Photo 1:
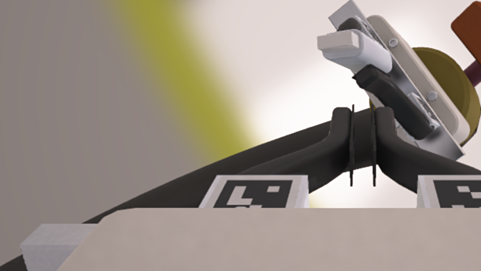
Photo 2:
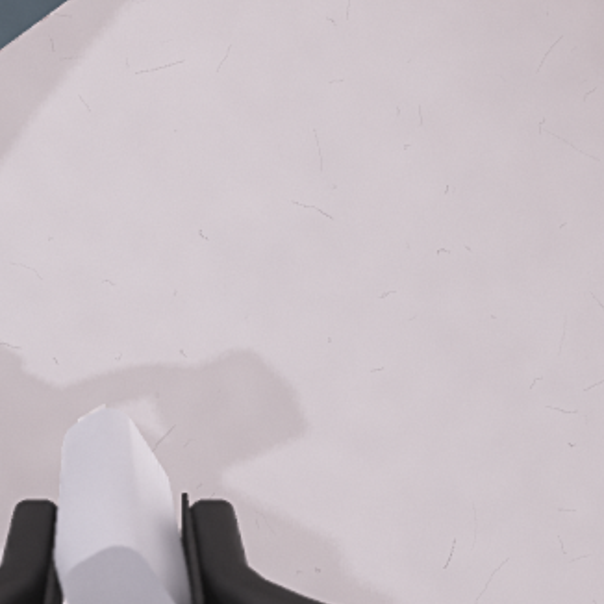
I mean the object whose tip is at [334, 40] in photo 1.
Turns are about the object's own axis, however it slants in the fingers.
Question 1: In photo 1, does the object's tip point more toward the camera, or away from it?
Toward

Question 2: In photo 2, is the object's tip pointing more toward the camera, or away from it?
Away

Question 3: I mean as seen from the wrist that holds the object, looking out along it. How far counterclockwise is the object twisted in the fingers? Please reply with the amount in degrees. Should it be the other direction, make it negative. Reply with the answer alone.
32
